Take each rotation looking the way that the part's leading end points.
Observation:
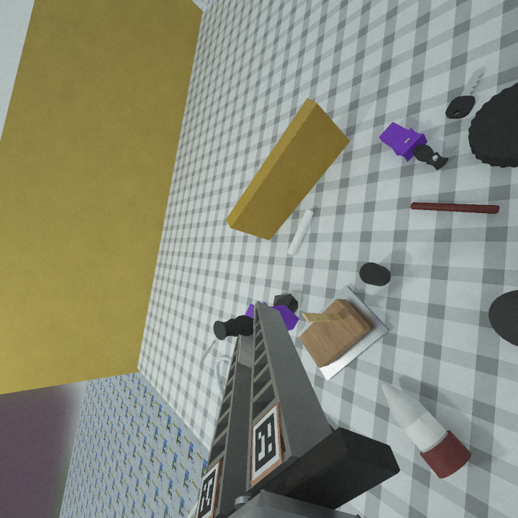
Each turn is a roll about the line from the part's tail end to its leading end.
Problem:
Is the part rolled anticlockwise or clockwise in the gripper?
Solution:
anticlockwise
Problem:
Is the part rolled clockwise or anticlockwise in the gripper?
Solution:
anticlockwise
